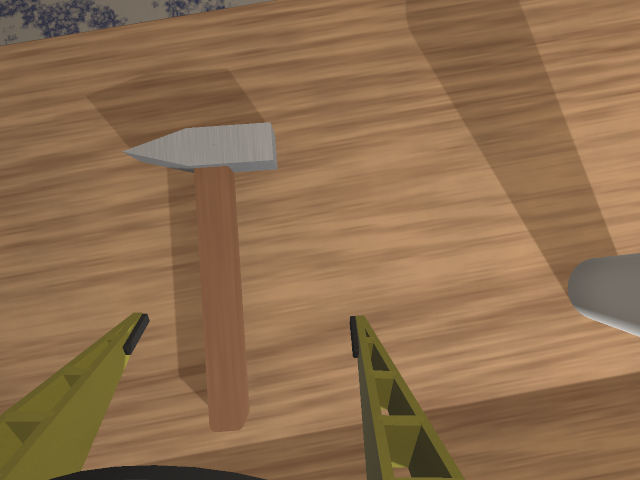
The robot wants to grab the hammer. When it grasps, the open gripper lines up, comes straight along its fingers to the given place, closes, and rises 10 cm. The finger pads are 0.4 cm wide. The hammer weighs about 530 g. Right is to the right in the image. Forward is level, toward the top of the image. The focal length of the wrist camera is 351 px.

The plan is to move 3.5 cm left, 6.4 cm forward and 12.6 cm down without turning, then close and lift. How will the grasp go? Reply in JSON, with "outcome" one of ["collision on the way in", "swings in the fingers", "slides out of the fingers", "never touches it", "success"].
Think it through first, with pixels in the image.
Open fingertips: (184, 201) and (288, 203)
Their height above the table: 0.8 cm
Way in: clear.
The fingers overlap it by 1.6 cm from their tips.
Width at the pads: 2.7 cm
Once gripped, the pads press on it about 15° from head-on.
Weight: about 530 g
Center of mass: (217, 166)
That's more twist than the pads can resist.
Answer: {"outcome": "swings in the fingers"}

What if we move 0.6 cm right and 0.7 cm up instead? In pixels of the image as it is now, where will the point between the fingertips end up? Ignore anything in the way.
(262, 321)

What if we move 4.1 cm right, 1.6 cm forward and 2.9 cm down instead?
(347, 273)
